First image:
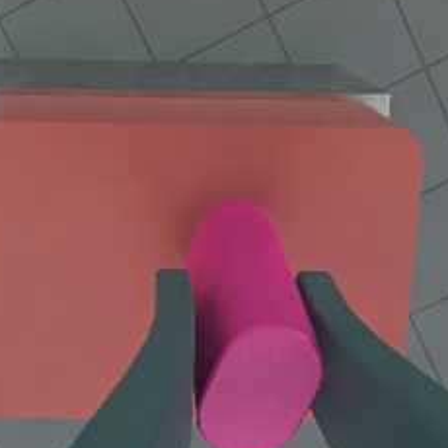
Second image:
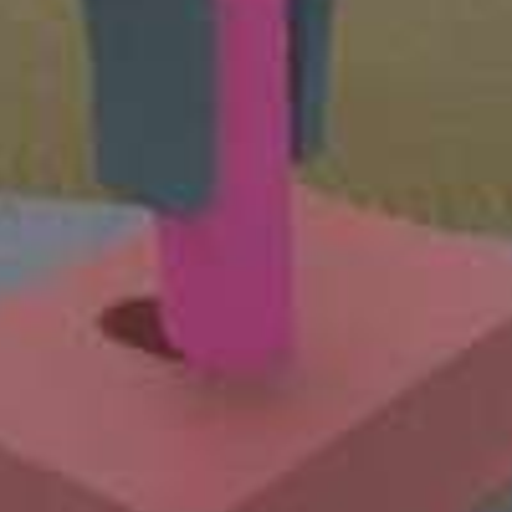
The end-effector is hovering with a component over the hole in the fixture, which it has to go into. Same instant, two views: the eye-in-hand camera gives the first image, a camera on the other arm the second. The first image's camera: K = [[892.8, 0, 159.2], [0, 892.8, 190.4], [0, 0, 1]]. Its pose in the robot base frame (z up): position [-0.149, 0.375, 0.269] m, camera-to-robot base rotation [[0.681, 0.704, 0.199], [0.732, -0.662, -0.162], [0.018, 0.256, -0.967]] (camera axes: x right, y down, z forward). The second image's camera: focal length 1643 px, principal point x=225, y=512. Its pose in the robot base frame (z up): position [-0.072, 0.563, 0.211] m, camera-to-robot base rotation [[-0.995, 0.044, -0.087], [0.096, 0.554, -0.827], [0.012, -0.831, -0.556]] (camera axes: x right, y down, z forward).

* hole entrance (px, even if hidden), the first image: x=214, y=305
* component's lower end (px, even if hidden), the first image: x=228, y=250
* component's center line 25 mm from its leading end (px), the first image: x=240, y=307
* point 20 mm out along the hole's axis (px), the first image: x=222, y=345
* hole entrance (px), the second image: x=169, y=328
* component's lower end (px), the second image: x=229, y=341
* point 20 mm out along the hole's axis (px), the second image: x=168, y=206
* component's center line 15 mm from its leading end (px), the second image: x=223, y=245
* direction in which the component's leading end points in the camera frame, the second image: [0.06, 0.86, 0.51]
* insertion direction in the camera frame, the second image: [-0.01, 0.83, 0.56]
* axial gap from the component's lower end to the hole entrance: 3.1 mm
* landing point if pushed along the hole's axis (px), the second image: x=229, y=359
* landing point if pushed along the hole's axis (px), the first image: x=227, y=245
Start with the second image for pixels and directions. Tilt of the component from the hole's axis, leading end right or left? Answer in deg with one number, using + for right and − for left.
+4
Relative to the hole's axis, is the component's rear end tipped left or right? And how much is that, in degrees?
left, 4°
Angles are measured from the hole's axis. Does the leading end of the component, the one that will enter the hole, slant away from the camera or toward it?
toward
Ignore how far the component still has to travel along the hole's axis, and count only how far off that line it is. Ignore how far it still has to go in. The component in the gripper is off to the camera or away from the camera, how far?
To the camera, 10.1 mm.
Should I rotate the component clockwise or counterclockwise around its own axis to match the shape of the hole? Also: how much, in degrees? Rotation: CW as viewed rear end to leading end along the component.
counterclockwise, 21°
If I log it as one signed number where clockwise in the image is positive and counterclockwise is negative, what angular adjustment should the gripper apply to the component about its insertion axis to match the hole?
-21°
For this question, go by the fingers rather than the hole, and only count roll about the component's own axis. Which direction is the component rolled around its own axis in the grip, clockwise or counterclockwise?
clockwise
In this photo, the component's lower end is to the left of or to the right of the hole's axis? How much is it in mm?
right, 9.0 mm
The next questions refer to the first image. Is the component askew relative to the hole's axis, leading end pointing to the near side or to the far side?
near side
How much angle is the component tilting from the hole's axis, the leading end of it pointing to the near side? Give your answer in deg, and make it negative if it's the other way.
+5
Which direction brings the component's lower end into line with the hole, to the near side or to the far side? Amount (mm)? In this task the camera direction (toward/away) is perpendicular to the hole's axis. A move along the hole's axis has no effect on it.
far side, 12.4 mm
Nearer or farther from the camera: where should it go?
farther
